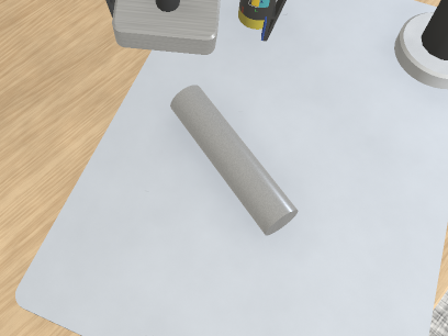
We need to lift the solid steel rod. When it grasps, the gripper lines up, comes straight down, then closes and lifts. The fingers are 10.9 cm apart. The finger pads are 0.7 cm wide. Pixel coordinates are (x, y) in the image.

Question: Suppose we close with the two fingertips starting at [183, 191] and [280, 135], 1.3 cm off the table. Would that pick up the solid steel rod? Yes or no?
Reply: Yes
